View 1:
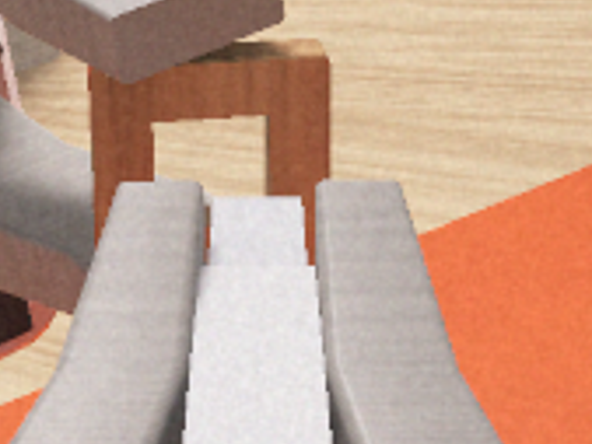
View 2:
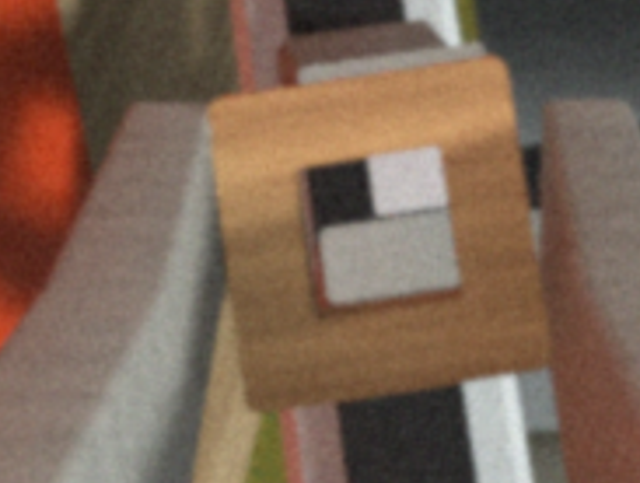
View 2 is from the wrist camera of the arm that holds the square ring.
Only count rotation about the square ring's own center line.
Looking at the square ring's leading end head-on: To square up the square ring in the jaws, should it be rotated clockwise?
No
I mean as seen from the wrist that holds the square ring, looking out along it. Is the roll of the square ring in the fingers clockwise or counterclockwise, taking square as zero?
Counterclockwise
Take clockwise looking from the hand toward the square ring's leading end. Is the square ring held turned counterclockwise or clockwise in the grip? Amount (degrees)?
Counterclockwise, 8 degrees
